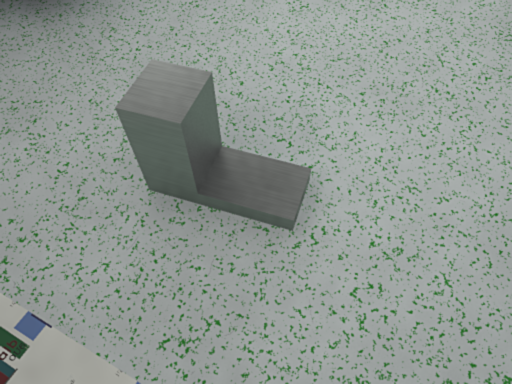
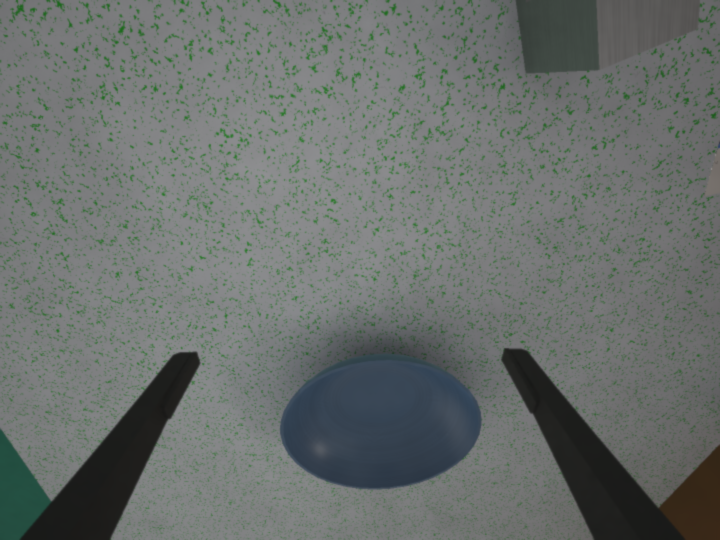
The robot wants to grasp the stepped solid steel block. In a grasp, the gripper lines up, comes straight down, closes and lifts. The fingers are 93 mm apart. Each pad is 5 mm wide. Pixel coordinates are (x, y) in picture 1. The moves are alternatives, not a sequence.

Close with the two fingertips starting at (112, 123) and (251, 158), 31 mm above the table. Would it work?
Yes

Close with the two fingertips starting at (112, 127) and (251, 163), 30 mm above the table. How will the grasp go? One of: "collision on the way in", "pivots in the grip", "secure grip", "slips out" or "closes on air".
secure grip

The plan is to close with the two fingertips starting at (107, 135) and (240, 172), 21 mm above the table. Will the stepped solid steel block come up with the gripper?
Yes.

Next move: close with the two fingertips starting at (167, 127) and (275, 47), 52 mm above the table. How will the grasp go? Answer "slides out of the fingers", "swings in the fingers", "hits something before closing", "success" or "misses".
hits something before closing

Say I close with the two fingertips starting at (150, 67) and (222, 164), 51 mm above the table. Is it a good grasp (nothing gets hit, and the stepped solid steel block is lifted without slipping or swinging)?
No.

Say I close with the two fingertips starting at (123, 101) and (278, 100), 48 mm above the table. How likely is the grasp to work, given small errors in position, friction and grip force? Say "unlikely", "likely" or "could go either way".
unlikely

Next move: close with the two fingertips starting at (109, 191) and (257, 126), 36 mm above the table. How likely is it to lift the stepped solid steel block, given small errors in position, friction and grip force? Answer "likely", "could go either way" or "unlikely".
unlikely

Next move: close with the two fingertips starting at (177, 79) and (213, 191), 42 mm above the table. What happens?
It slips out as the fingers close.

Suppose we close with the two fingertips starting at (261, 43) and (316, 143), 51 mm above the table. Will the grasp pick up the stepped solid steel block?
No.

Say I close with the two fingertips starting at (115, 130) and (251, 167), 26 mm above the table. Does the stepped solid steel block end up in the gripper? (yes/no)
yes

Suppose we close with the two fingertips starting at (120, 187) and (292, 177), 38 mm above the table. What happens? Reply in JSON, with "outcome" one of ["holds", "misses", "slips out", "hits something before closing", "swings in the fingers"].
{"outcome": "misses"}
